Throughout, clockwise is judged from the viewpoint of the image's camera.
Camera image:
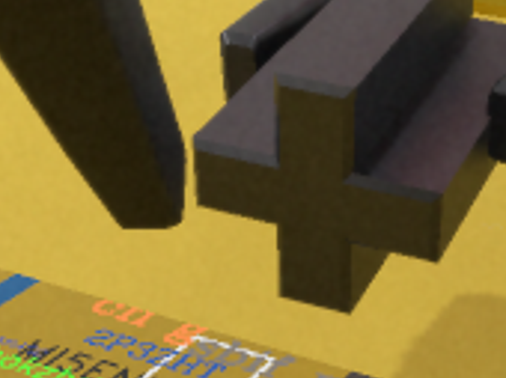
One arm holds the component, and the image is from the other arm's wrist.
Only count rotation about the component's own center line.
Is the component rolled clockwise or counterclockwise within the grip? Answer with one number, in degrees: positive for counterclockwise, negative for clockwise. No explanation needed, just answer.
-5

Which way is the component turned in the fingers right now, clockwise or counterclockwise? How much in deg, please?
clockwise, 5°
